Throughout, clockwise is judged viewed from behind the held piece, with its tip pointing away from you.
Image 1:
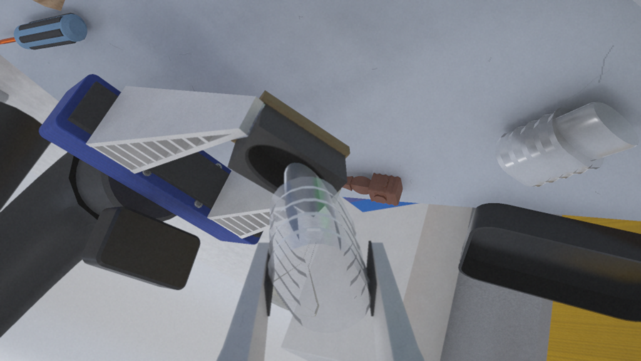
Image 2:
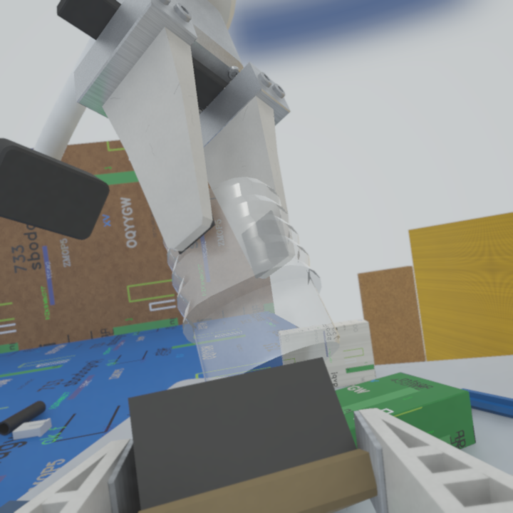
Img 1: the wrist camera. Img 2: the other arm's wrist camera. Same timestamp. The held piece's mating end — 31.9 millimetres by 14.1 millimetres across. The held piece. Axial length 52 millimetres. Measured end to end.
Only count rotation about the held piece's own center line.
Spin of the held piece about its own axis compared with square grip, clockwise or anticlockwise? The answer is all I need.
Anticlockwise

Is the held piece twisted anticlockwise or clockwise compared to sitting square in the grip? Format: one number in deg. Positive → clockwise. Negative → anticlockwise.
-25
